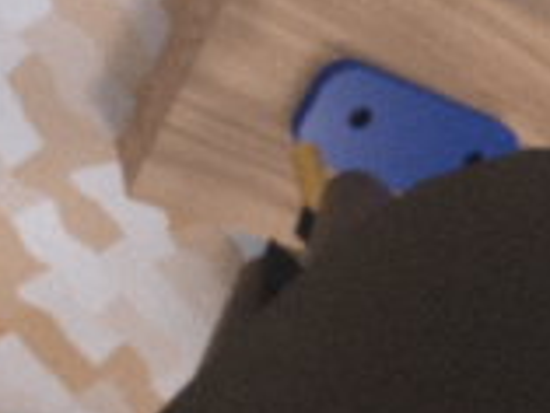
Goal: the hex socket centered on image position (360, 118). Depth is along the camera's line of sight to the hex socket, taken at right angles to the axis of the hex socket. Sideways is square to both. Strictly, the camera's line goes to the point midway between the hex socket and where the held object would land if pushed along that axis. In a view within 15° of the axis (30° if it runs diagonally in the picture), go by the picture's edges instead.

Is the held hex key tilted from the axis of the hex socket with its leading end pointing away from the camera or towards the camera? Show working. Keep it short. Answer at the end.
Leading end at (304,150)
10 mm back along its center line: (313,187)
If it were straight, that would be at (320,177)
The difference has a component of 5.7 px away from the camera
At about 4.36 px/mm, that's 5.7 / 4.36 = 1.3 mm
Its rear end leans asin(1.3 / 10) = 7° that way, so its leading end points towards the camera
Answer: Towards

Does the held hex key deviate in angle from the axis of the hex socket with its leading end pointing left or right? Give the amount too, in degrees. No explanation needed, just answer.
Right, 13°

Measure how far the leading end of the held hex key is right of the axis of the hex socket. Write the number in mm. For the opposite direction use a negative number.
-13.3

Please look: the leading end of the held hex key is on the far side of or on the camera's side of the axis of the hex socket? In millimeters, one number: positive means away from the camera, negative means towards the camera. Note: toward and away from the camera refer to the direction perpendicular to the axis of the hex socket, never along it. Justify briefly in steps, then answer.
Leading end at (304,150), hex socket at (360,118)
Gap along the axis ≈ 20.3 mm
Pushed straight in, it lands at (277,104)
Its miss has a component of 57.0 px towards the camera
Scale that way ≈ 3.83 px/mm
Offset = 57.0 / 3.83 = 14.9 mm
Answer: -14.9

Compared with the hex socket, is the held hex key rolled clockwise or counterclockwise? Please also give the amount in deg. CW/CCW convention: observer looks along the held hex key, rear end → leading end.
Can't tell exactly from this view: probably between 23° clockwise and 16° counterclockwise. A closer look or another angle would help.

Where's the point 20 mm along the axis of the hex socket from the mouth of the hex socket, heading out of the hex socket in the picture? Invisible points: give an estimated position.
(394,163)

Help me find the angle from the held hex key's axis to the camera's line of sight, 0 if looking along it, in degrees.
44°
